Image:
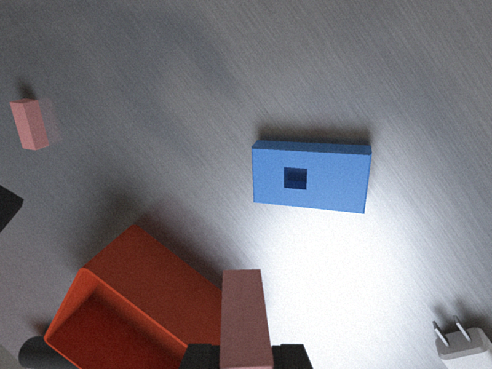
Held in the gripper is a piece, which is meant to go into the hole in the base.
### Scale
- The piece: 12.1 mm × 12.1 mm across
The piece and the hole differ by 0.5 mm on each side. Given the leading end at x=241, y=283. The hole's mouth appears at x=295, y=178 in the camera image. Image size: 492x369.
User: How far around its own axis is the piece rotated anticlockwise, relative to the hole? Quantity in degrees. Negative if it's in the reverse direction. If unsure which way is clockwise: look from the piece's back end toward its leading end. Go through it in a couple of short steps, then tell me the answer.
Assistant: Across its leading end, its midline runs from x=224, y=284 to x=258, y=283
Matched to the hole, that would run from x=224, y=284 to x=258, y=282
So it's rolled about 2° clockwise
So: -2
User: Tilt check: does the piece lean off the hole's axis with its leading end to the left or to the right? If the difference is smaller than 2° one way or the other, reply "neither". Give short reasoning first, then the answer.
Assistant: Leading end at x=241, y=283
30 mm back along its center line: x=245, y=366
If it were straight, that would be at x=204, y=365
The difference has a component of 38.4 px to the right
At about 4.13 px/mm, that's 38.4 / 4.13 = 9.3 mm
Its back end leans asin(9.3 / 30) = 18° that way, so its leading end points to the left
So: Left
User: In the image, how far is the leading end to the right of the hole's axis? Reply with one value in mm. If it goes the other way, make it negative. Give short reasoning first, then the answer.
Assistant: Leading end at x=241, y=283, hole at x=295, y=178
Gap along the axis ≈ 89.4 mm
Pushed straight in, it lands at x=290, y=177
Its miss has a component of 4.5 px to the left
Scale that way ≈ 1.78 px/mm
Offset = 4.5 / 1.78 = 2.5 mm
So: -2.5
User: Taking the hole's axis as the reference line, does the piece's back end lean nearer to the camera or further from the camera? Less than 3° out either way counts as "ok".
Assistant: Nearer
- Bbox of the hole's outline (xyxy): [283, 166, 307, 189]
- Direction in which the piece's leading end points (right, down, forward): [-0.04, -0.39, 0.92]
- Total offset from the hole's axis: 2.7 mm
